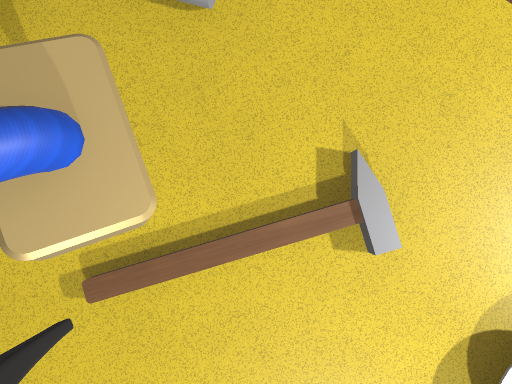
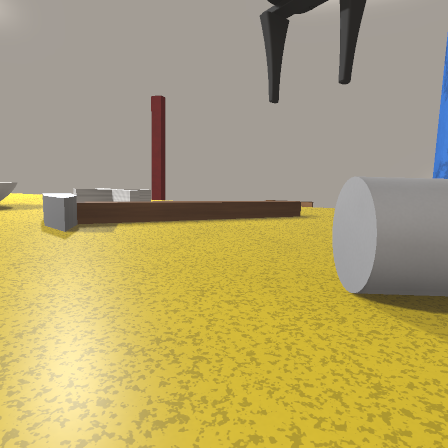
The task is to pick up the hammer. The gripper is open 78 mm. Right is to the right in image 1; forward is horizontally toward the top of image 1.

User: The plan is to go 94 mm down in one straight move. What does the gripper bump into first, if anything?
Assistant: Nothing
